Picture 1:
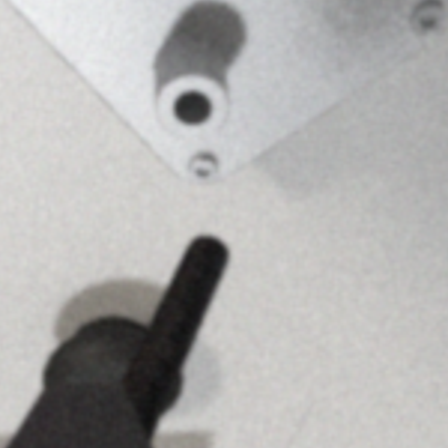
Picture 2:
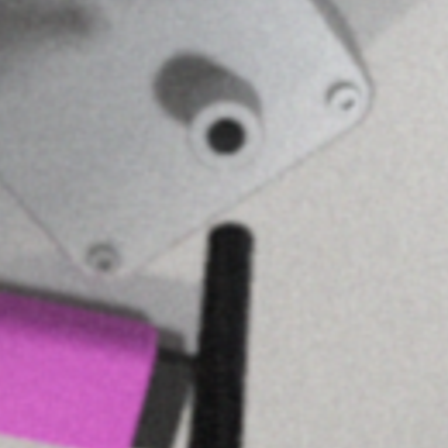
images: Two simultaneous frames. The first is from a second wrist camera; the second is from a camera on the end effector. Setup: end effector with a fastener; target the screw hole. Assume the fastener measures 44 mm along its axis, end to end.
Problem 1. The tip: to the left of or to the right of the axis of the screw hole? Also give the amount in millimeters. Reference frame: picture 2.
0.0 mm

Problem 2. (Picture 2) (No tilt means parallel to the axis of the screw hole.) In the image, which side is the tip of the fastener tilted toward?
Right

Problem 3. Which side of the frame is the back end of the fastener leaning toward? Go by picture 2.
Left
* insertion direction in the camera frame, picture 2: [0.00, -0.40, 0.92]
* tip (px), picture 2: [230, 236]
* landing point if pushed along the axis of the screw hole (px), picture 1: [196, 108]
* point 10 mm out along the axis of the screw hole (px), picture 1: [195, 145]

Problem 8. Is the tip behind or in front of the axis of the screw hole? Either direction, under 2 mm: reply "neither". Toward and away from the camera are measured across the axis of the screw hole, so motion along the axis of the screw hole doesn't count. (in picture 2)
neither
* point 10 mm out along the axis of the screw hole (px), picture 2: [227, 162]
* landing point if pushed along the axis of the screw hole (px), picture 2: [226, 133]
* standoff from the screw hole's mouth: 34.3 mm
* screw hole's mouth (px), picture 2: [226, 136]
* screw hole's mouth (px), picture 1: [192, 108]

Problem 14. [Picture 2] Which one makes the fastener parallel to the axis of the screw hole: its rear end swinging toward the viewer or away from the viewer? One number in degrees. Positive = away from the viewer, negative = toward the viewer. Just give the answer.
-18

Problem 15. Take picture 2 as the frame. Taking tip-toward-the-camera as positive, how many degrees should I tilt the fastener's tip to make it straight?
-18 degrees
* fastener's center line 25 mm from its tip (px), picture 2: [217, 406]
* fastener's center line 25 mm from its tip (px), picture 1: [150, 378]
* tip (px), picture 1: [209, 251]
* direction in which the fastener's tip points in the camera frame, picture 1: [0.24, -0.67, 0.70]
